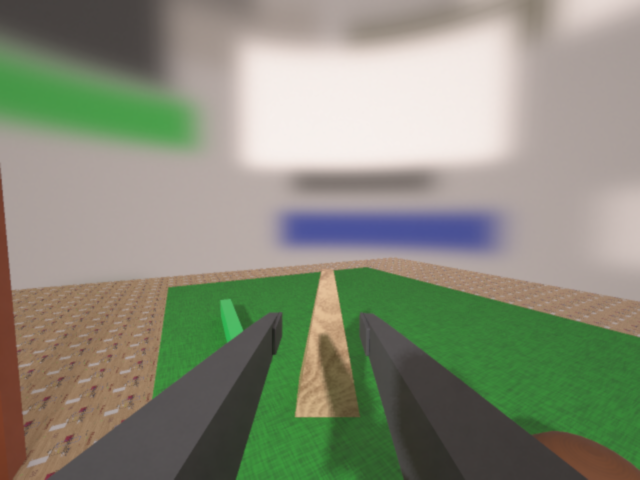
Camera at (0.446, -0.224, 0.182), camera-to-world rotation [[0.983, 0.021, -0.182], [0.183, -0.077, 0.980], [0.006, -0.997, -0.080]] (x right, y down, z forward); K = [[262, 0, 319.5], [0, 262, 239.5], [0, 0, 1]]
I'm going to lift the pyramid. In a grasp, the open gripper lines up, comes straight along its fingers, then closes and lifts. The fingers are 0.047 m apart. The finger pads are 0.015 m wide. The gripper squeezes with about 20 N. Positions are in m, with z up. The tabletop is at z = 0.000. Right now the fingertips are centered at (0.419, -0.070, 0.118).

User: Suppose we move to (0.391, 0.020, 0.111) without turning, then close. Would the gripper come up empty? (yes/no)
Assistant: yes
